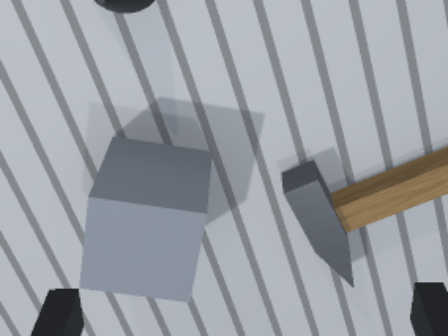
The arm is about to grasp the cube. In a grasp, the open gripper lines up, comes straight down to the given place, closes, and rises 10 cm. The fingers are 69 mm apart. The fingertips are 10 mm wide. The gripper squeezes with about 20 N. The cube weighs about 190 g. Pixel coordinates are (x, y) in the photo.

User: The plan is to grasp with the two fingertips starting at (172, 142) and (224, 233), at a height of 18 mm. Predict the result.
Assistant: It slips out as the fingers close.
